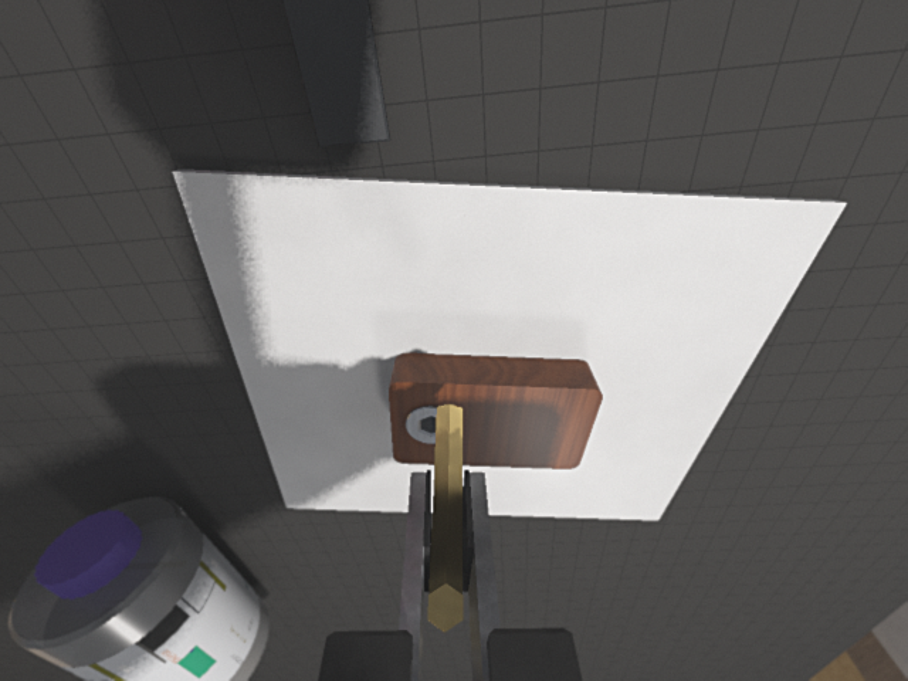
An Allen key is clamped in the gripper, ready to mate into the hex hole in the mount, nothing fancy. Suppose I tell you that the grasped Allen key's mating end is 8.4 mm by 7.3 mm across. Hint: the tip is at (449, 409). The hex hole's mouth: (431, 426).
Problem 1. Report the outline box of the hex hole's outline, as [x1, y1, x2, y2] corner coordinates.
[420, 417, 442, 434]
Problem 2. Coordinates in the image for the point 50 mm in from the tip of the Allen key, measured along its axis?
(444, 623)
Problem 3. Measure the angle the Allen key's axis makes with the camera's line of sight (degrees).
64 degrees
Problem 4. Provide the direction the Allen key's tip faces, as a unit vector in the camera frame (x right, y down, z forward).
[0.01, -0.80, 0.59]
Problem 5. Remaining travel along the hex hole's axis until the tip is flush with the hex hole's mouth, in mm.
15.2 mm
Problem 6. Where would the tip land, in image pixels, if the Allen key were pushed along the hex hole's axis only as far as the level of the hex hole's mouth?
(450, 376)
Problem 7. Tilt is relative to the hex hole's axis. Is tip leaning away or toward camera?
toward
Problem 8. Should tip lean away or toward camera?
away
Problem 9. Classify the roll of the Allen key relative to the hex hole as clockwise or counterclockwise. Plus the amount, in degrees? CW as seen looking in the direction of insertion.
0 degrees
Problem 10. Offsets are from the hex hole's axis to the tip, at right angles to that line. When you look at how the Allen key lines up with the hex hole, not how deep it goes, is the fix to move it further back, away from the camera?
Yes
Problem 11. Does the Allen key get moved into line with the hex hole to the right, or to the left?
left
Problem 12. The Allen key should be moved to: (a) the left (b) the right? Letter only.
a
